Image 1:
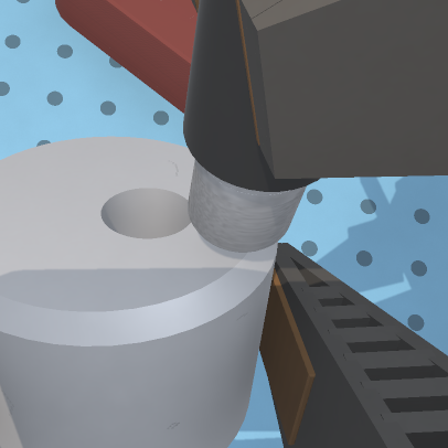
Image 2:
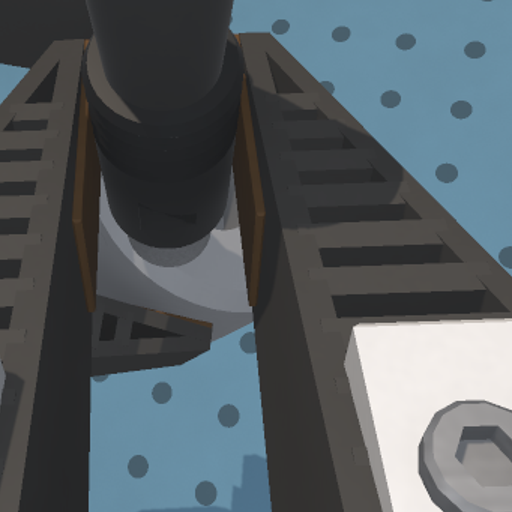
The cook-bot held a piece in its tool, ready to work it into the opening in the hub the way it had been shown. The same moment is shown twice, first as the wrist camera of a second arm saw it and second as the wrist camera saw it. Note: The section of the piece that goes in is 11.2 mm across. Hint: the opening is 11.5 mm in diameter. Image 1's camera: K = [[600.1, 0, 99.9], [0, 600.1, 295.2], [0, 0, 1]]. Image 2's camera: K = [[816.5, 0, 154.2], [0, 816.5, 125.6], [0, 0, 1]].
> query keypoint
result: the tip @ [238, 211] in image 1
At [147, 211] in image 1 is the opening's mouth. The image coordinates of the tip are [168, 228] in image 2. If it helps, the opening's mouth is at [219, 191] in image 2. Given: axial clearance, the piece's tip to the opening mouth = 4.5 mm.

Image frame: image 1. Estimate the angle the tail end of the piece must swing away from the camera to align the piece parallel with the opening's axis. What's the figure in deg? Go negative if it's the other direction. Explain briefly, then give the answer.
If it were straight, the piece would be seen about 58° from end-on
It's seen about 39° from end-on
Its tail end leans 58 - 39 = 19° towards the camera, so its tip points away from the camera
Answer: 19
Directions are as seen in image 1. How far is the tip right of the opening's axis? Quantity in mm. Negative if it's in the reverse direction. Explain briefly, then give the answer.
Tip at [238, 211], opening at [147, 211]
Gap along the axis ≈ 4.5 mm
Pushed straight in, it lands at [234, 245]
Its miss has a component of 88.7 px right
Scale that way ≈ 8.5 px/mm
Offset = 88.7 / 8.5 = 10.4 mm
Answer: 10.4
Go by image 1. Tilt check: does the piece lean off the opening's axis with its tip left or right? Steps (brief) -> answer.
Tip at [238, 211]
10 mm back along its center line: [257, 146]
If it were straight, that would be at [249, 125]
The difference has a component of 7.3 px right
At about 10.65 px/mm, that's 7.3 / 10.65 = 0.7 mm
Its tail end leans asin(0.7 / 10) = 4° that way, so its tip points left
Answer: Left
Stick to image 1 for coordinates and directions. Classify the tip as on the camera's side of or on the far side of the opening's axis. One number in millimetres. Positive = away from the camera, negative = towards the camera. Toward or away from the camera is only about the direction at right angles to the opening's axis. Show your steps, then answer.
Image 1: tip at [238, 211], opening at [147, 211]
Image 2: tip at [168, 228], opening at [219, 191]
Let g be the gap along the axis, d the offset away from image 1's camera, and s the offset to the right in image 1
s ≈ 10.4 mm
In image 1 it looks 0.0 mm out along the axis: 0.84 g + 0.54 d - 0.04 s = 0.0
In image 2 it looks -0.9 mm across the axis (down is positive): 0.89 d + 0.45 s = -0.9
Solving: g = 4.5 mm, d = -6.3 mm
Answer: -6.3
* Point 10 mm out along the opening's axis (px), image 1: [147, 136]
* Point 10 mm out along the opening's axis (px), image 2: [247, 166]
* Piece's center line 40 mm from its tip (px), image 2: [162, 66]
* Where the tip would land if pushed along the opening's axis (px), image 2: [158, 238]
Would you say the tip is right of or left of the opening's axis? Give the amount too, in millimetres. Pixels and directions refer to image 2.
Left, 9.3 mm
